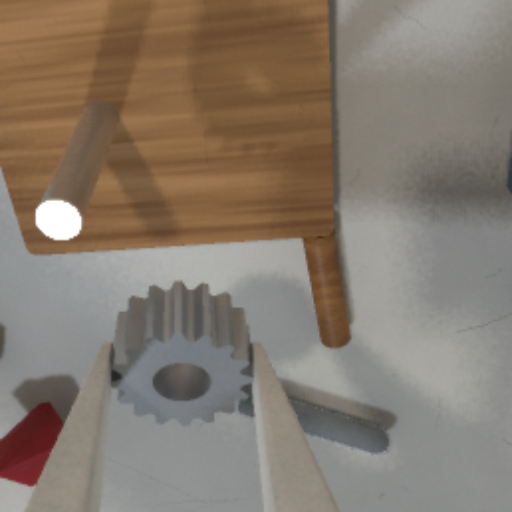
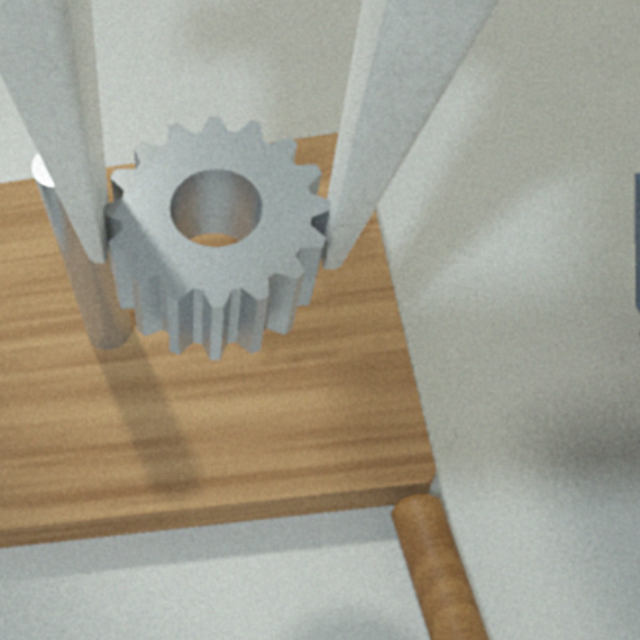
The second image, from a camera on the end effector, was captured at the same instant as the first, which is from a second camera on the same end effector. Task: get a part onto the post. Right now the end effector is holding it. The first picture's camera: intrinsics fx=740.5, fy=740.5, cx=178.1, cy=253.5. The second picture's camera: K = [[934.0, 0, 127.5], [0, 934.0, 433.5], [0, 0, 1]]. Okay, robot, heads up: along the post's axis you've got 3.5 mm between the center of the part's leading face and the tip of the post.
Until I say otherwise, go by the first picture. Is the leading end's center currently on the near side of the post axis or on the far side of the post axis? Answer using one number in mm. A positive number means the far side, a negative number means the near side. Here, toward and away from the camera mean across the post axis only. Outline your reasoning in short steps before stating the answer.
The first picture: leading end at (181, 329), post at (58, 220)
The second picture: leading end at (213, 268), post at (61, 163)
Let g be the gap along the axis, d the offset away from the first picture's camera, and s the offset to the right in the first picture
s ≈ 28.0 mm
In the first picture it looks 10.8 mm out along the axis: 0.58 g + 0.8 d - 0.14 s = 10.8
In the second picture it looks -17.8 mm out along the axis: 0.7 g - 0.6 d - 0.38 s = -17.8
Solving: g = 3.4 mm, d = 15.9 mm
So: 15.9
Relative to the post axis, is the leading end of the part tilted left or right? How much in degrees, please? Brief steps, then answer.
Leading end at (181, 329)
10 mm back along its center line: (181, 368)
If it were straight, that would be at (177, 365)
The difference has a component of 5.5 px right
At about 5.34 px/mm, that's 5.5 / 5.34 = 1.0 mm
Its rear end leans asin(1.0 / 10) = 6° that way, so its leading end points left
So: Left, 6 degrees
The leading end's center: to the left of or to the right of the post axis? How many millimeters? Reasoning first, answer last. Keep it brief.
Leading end at (181, 329), post at (58, 220)
Gap along the axis ≈ 3.5 mm
Pushed straight on, it lands at (183, 318)
Its miss has a component of 145.0 px right
Scale that way ≈ 5.18 px/mm
Offset = 145.0 / 5.18 = 28.0 mm
So: Right, 28.0 mm
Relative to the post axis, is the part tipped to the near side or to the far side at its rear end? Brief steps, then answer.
Leading end at (181, 329)
10 mm back along its center line: (181, 368)
If it were straight, that would be at (177, 365)
The difference has a component of 2.5 px to the far side
At about 3.91 px/mm, that's 2.5 / 3.91 = 0.6 mm
Its rear end leans asin(0.6 / 10) = 3° that way, so its leading end points to the near side
So: Far side
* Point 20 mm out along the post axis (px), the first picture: (31, 286)
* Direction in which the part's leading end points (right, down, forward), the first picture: [0.00, -0.65, 0.76]
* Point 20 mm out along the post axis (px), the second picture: (29, 53)
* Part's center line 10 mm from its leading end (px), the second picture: (215, 223)
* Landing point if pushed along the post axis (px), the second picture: (215, 284)
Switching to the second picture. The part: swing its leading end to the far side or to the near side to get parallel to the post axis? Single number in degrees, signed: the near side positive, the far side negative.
6
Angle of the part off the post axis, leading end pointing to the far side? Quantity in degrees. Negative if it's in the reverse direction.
6
